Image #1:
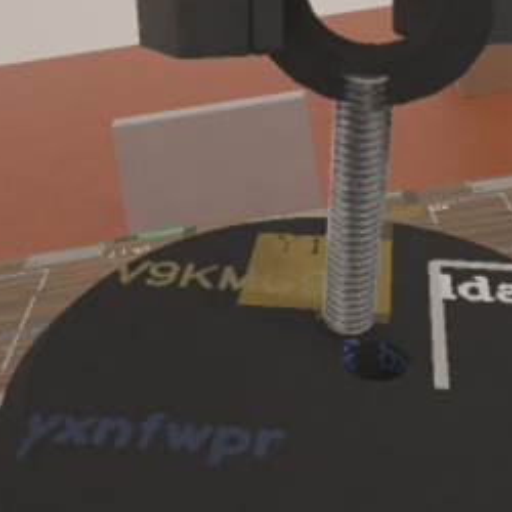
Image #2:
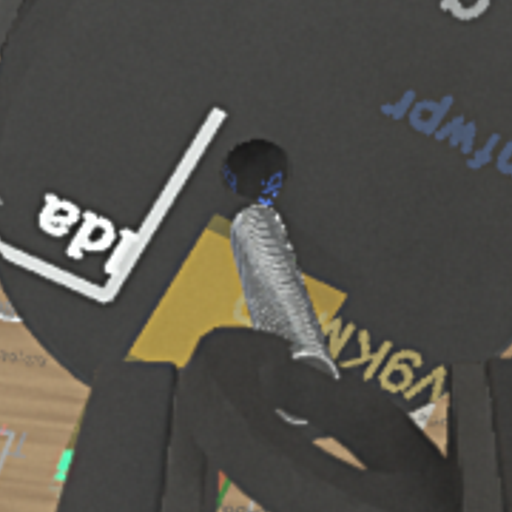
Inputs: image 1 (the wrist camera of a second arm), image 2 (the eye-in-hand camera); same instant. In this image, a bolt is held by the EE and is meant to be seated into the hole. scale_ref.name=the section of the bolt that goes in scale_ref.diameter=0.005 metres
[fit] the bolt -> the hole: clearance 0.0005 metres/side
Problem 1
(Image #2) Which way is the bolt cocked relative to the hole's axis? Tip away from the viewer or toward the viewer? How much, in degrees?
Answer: 14 degrees away
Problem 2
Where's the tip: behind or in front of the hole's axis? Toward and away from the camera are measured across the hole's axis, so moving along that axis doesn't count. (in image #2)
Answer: behind
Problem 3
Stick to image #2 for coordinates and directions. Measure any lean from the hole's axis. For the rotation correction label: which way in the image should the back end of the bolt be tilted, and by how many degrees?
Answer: Left, 6°
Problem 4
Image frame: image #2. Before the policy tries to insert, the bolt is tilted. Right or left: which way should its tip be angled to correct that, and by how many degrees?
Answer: Right, 6 degrees
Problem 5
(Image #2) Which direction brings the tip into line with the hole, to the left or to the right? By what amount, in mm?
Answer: 0 mm
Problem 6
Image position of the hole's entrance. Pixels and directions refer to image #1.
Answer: (375, 357)
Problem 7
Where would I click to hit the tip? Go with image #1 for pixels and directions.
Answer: (348, 315)
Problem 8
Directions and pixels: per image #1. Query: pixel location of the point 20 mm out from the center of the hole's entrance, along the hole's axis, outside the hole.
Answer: (382, 145)
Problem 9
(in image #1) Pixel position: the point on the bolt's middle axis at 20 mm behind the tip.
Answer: (360, 144)
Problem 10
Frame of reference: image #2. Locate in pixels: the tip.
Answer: (256, 232)
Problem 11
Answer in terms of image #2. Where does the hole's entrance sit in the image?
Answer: (256, 171)
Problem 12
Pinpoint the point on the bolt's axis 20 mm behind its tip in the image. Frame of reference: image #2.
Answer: (288, 334)
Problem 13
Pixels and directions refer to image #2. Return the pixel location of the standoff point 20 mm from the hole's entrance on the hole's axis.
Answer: (262, 329)
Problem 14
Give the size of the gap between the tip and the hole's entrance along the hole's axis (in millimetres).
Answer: 1
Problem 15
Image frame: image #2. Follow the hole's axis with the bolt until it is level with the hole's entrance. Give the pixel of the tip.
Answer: (256, 225)
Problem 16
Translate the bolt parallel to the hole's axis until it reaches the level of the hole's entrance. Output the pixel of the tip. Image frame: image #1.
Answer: (348, 325)
